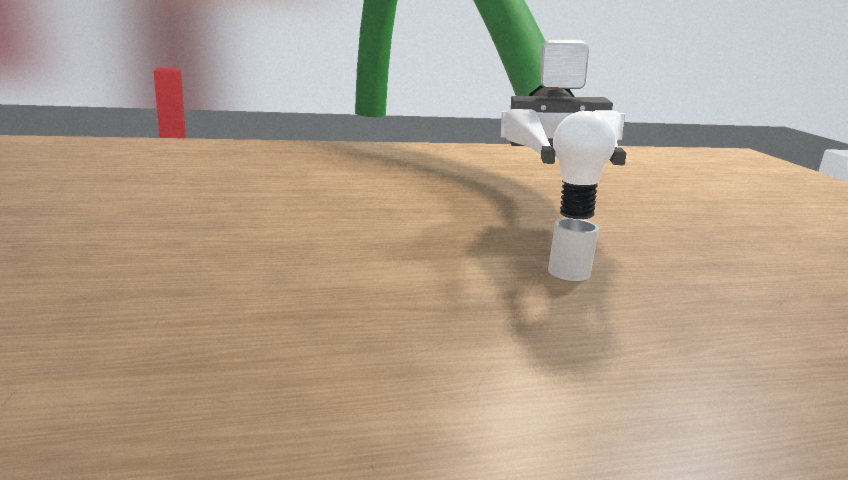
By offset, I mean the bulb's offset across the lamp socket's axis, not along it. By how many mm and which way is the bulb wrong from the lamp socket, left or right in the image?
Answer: 1.4 mm left

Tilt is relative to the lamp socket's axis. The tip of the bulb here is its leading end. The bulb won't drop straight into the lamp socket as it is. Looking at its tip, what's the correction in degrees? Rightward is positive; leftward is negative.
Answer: -4°

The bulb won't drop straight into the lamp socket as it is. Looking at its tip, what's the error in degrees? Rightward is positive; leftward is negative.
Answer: +4°
